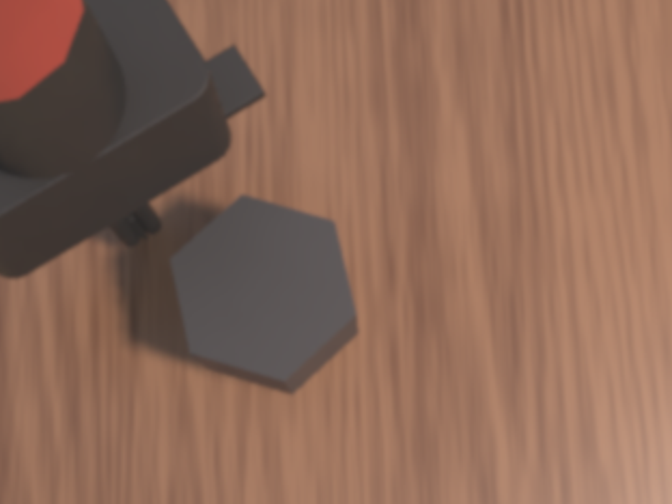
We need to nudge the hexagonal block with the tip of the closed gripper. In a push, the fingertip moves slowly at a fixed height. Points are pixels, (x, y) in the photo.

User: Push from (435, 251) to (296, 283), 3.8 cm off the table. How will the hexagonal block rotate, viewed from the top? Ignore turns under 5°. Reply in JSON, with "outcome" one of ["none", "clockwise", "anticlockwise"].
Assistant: {"outcome": "none"}
